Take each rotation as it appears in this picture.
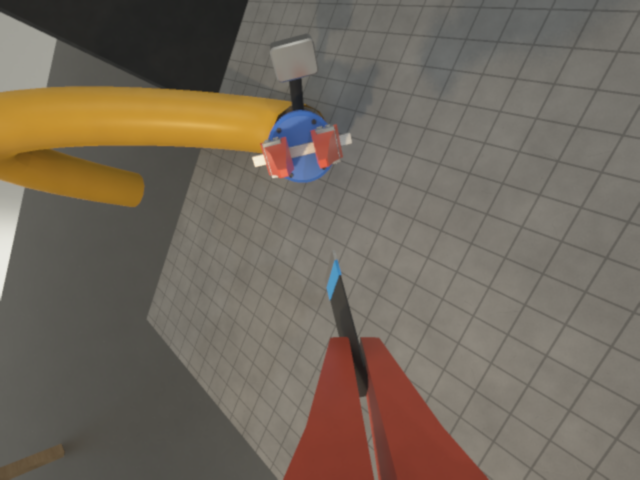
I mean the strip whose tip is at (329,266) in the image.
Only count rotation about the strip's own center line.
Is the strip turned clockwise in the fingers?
Yes
